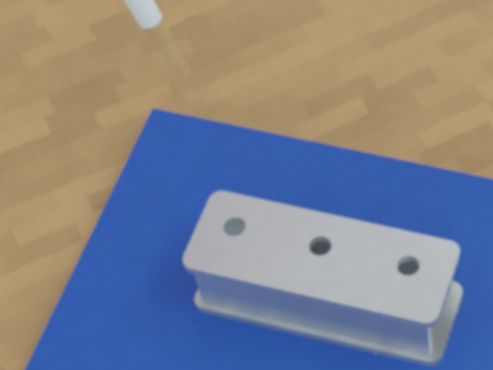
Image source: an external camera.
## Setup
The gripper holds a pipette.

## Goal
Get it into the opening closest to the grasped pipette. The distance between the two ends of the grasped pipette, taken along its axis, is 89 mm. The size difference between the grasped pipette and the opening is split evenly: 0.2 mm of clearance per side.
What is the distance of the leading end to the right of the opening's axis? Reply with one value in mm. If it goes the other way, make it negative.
-3.4
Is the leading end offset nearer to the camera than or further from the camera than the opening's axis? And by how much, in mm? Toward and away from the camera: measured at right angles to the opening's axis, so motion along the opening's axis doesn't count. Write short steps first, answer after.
Leading end at (186, 79), opening at (234, 226)
Gap along the axis ≈ 69.6 mm
Pushed straight in, it lands at (219, 210)
Its miss has a component of 19.6 px further from the camera
Scale that way ≈ 2.43 px/mm
Offset = 19.6 / 2.43 = 8.1 mm
Answer: 8.1 mm further
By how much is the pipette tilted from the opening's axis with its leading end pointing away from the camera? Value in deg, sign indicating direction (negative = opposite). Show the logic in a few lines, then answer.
If it were straight, the pipette would be seen about 41° from end-on
It's seen about 52° from end-on
Its upper end leans 52 - 41 = 11° further from the camera, so its leading end points nearer to the camera
Answer: -11
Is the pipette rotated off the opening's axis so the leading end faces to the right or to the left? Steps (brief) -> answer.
Leading end at (186, 79)
30 mm back along its center line: (144, 9)
If it were straight, that would be at (169, 13)
The difference has a component of 23.9 px to the left
At about 3.47 px/mm, that's 23.9 / 3.47 = 6.9 mm
Its upper end leans asin(6.9 / 30) = 13° that way, so its leading end points to the right
Answer: Right
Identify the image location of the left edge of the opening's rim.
(223, 229)
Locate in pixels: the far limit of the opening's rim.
(232, 217)
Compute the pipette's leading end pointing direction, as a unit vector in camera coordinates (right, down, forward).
[0.35, 0.67, 0.66]
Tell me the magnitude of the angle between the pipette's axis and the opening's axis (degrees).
17
